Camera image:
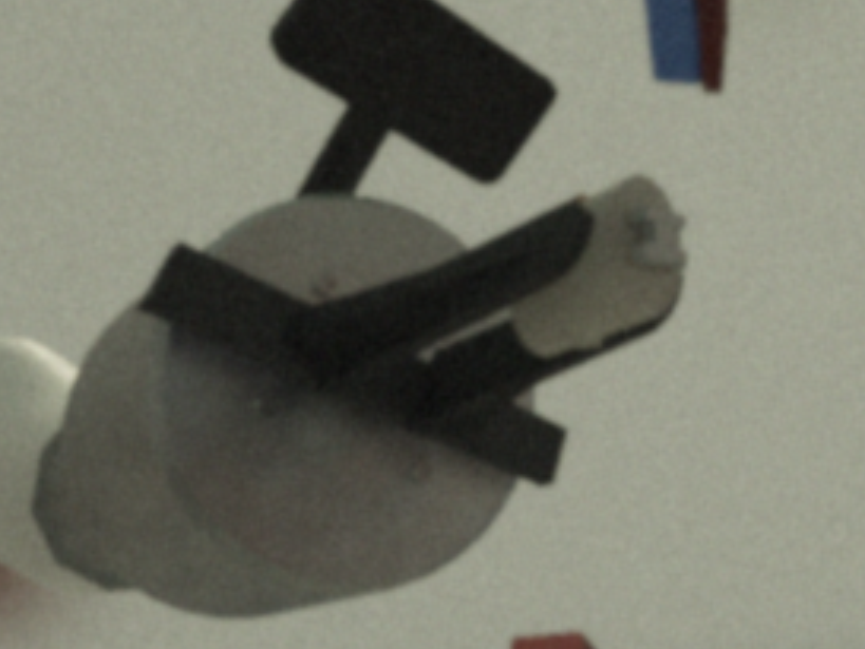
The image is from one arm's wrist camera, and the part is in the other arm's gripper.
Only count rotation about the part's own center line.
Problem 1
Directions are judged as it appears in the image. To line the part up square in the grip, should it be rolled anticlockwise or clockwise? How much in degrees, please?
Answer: 19° clockwise
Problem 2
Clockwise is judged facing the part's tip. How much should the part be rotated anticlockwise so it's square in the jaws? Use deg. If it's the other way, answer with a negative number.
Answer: -19
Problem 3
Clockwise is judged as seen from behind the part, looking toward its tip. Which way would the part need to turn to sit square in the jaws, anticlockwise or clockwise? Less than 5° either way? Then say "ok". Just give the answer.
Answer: Anticlockwise
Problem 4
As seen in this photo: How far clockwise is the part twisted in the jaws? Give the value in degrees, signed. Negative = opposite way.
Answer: -19
